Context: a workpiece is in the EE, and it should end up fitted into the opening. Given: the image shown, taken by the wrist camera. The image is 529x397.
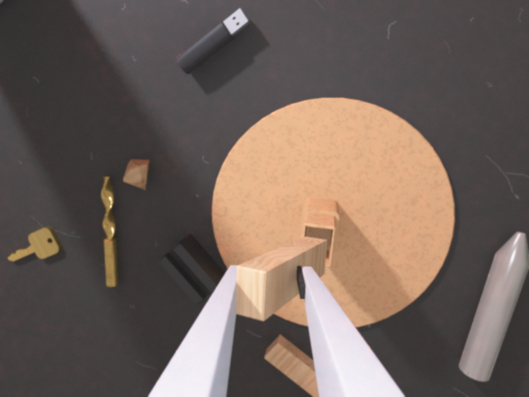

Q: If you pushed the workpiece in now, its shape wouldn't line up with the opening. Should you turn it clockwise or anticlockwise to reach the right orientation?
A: Turn it clockwise.
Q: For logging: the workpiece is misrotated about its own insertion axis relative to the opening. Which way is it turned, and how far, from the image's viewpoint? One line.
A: counterclockwise 3.4 degrees
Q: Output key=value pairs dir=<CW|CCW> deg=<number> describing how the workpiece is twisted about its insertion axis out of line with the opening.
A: dir=CCW deg=3.4
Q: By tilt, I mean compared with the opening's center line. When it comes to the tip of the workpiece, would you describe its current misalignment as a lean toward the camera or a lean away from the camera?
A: Away
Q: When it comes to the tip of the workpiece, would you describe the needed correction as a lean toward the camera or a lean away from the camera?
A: Toward
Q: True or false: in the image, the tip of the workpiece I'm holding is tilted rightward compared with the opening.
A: True
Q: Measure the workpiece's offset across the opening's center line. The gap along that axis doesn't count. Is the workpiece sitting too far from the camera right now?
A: No
